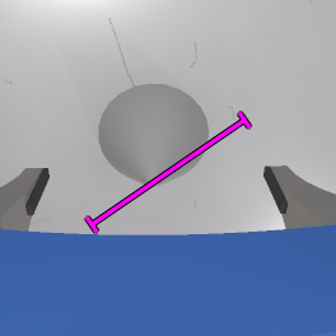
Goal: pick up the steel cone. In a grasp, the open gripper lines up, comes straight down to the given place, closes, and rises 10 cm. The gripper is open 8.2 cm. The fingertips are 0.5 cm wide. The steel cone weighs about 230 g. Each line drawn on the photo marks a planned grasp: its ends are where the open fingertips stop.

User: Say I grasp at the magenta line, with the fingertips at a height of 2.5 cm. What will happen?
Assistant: It slips out of the fingers as they lift.
